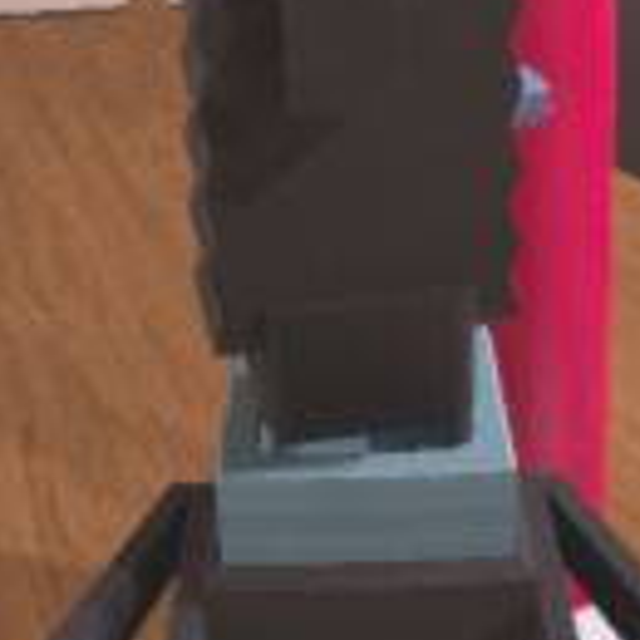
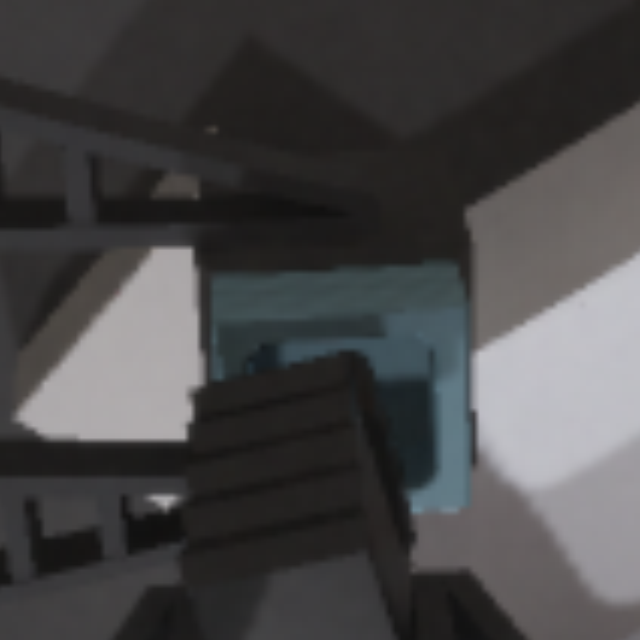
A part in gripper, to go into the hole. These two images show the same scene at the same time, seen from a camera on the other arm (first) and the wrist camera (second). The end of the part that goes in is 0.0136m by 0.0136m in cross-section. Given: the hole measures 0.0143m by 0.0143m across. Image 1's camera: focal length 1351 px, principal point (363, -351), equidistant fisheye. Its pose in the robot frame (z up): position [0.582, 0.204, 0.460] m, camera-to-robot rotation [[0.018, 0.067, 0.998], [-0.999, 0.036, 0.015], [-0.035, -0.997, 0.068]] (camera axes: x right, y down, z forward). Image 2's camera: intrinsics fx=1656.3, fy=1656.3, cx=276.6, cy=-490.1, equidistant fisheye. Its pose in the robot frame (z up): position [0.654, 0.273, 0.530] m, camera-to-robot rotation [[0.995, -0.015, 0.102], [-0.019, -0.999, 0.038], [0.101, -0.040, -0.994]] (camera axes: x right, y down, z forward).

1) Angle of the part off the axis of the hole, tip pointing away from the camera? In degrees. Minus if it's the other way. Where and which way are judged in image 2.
0
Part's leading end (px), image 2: (299, 436)
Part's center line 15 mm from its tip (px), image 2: (306, 542)
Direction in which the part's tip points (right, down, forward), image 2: [-0.02, 0.03, 1.00]
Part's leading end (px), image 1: (354, 384)
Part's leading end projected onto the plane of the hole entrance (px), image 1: (355, 422)
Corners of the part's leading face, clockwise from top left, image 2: (193, 385), (362, 345), (403, 482), (239, 520)
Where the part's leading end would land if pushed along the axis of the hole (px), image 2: (298, 415)
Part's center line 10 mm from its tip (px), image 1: (350, 257)
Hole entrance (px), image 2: (344, 419)
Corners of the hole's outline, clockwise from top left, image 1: (266, 347), (457, 342), (474, 446), (256, 452)
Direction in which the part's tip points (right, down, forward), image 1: [0.03, 1.00, 0.02]
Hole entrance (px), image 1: (363, 395)

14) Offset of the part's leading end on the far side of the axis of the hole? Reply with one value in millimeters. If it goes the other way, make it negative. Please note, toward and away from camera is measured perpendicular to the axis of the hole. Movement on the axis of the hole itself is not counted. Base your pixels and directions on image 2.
-0.7

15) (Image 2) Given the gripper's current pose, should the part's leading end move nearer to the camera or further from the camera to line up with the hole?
Further

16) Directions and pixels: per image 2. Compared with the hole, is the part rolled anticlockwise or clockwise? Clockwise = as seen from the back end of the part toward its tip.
Anticlockwise
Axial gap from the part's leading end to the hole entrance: 3.2 mm
